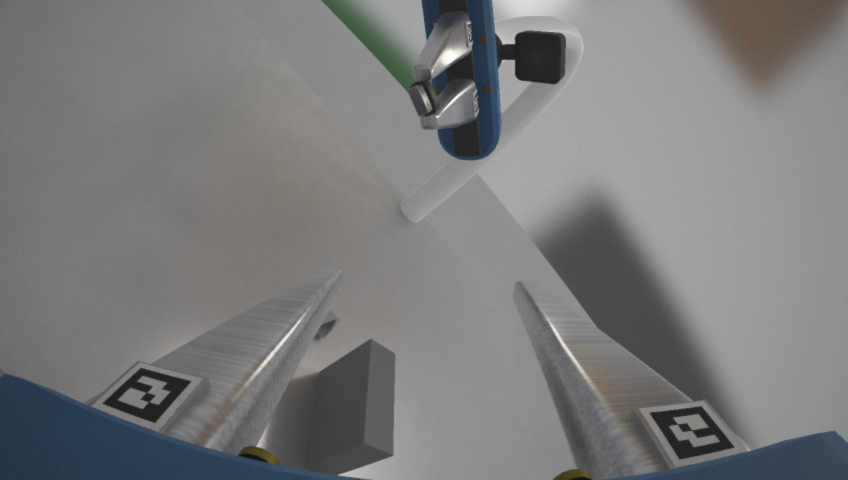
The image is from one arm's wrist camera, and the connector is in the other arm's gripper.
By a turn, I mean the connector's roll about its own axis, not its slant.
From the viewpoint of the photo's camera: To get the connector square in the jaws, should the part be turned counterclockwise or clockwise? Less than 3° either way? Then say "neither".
Clockwise
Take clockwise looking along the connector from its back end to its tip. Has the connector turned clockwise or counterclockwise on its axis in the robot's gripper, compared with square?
Clockwise
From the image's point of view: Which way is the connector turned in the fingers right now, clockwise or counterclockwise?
Counterclockwise
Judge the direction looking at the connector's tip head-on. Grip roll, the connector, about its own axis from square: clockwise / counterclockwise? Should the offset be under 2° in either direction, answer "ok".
Counterclockwise
